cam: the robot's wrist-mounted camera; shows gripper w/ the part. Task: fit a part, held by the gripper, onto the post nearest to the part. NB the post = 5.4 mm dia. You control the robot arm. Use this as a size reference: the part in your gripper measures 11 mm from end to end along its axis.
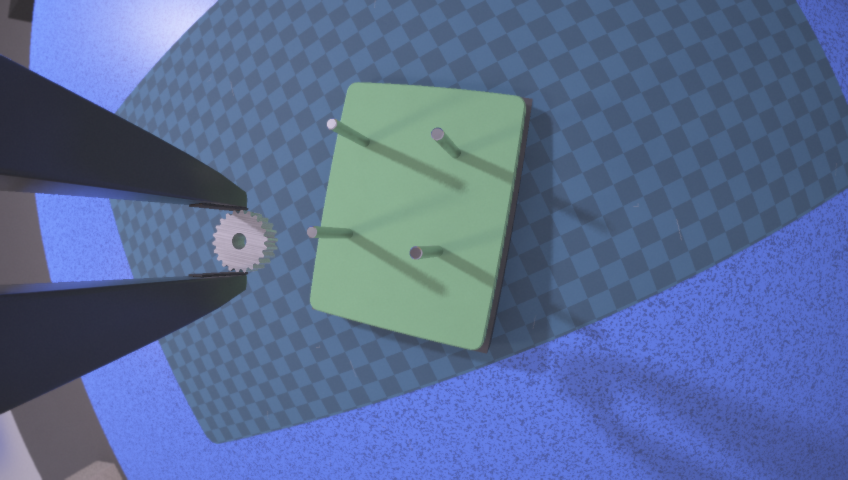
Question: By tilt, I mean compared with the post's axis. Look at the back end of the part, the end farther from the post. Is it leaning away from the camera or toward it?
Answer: Toward it
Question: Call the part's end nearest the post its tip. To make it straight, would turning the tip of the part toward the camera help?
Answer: Yes
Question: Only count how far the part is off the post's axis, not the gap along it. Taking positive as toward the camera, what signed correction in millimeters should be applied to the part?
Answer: +9.9 mm
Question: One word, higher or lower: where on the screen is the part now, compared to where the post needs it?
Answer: lower
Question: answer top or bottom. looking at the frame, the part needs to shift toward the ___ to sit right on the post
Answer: top
